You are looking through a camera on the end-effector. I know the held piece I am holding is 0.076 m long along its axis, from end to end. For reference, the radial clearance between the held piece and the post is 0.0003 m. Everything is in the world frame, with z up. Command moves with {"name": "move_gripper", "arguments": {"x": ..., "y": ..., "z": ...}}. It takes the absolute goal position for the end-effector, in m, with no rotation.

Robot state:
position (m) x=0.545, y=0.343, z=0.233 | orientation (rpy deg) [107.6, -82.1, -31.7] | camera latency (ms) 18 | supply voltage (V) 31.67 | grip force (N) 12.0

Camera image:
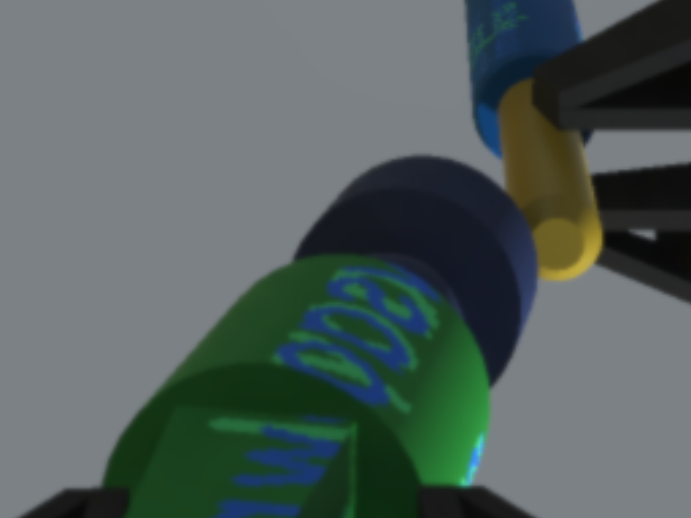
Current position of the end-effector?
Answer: x=0.545, y=0.343, z=0.233
